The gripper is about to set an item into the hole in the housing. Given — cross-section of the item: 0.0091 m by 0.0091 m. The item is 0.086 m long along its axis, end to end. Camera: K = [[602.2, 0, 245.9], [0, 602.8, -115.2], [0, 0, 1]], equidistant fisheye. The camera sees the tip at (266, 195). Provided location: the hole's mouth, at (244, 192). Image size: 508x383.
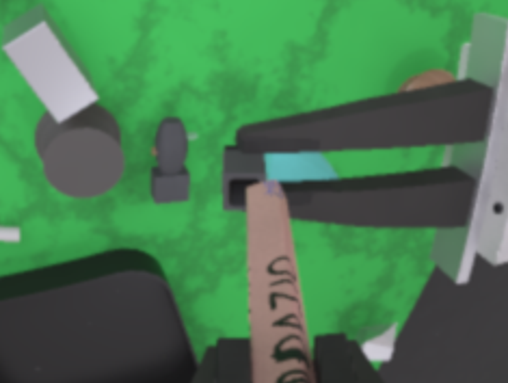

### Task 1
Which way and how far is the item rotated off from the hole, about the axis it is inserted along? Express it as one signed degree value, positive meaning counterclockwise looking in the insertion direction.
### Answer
+20°

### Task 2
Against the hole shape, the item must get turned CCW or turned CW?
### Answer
CW

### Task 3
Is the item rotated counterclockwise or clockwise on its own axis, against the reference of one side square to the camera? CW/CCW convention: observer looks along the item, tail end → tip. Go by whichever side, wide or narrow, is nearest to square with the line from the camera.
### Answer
counterclockwise

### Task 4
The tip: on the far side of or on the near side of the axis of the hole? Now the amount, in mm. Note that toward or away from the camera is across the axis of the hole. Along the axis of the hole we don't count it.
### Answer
11.0 mm to the near side

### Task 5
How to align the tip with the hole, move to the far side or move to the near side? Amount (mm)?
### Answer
11.0 mm to the far side

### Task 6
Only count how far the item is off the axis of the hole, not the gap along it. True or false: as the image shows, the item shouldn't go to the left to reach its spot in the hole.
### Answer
False

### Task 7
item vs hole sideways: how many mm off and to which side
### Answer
6.2 mm, right

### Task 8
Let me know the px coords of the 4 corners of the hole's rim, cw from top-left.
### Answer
(227, 178), (260, 178), (260, 206), (228, 206)

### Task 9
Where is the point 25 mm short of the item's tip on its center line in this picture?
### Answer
(270, 244)

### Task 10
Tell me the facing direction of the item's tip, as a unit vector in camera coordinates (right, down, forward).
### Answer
[-0.01, 0.03, 1.00]

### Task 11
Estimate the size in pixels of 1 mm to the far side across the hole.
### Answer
2.8

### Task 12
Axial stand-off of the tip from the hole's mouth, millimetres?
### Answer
23.6 mm

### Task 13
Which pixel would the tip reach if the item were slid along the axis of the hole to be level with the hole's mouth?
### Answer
(263, 160)

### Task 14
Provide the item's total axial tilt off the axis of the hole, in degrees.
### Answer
0
